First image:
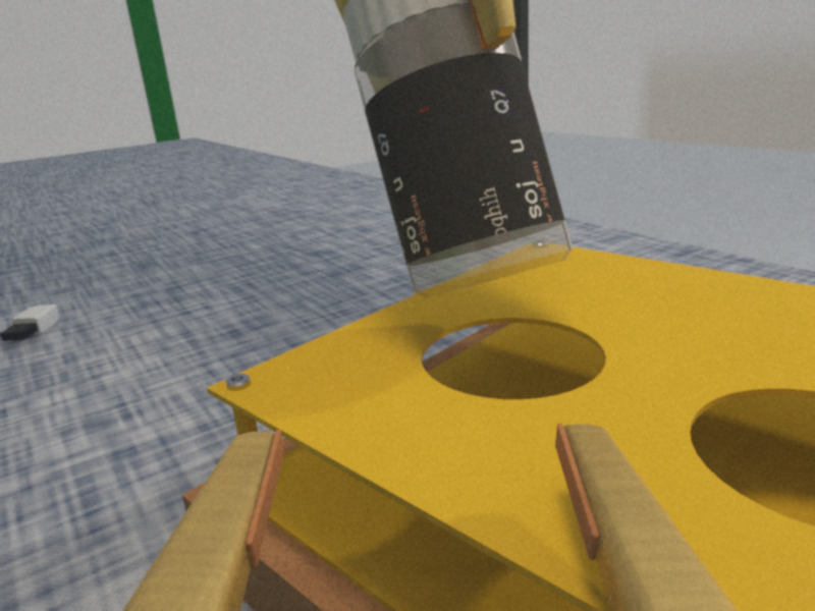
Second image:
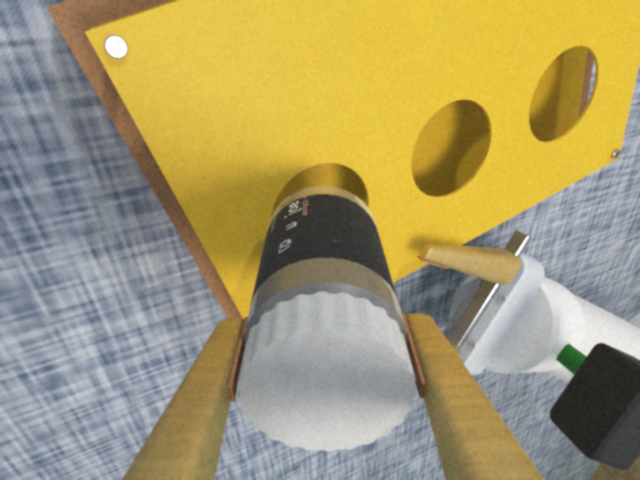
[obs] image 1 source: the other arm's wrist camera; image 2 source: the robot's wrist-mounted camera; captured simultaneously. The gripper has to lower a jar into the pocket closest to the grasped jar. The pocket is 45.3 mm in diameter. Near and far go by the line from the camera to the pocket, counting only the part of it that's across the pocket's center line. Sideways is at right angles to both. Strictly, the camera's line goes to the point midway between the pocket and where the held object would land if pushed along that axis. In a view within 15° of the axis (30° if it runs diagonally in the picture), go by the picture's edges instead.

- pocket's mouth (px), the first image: (511, 353)
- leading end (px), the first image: (494, 279)
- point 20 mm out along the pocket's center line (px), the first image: (510, 278)
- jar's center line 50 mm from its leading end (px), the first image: (442, 87)
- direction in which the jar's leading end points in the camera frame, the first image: [0.26, 0.97, 0.00]
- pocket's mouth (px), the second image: (322, 215)
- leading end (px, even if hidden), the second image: (322, 234)
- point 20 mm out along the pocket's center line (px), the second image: (344, 236)
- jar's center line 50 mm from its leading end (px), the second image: (324, 323)
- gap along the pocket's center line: 17 mm
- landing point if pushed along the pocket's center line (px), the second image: (304, 215)
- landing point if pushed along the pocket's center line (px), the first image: (495, 341)
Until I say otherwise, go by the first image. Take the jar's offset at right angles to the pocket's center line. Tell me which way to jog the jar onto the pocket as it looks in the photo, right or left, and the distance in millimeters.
Right, 4 millimeters
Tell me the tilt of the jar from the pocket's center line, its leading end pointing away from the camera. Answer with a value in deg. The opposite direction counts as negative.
-20
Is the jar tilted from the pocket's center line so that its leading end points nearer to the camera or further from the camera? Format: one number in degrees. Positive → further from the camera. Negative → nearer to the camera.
-20
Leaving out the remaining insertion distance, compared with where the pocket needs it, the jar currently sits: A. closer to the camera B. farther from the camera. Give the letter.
B
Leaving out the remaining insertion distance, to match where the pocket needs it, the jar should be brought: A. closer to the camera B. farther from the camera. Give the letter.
A
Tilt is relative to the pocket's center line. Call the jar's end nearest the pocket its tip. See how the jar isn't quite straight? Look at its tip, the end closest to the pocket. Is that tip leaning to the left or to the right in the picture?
Right
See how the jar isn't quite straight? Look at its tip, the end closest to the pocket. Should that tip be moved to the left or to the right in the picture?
Left
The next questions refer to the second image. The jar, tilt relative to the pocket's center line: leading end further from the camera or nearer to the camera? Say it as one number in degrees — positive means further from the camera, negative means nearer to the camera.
16
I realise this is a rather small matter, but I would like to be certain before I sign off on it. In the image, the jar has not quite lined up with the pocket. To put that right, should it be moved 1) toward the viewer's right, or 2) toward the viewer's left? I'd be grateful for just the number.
1
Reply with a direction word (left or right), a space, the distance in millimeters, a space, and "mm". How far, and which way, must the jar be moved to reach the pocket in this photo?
right 5 mm
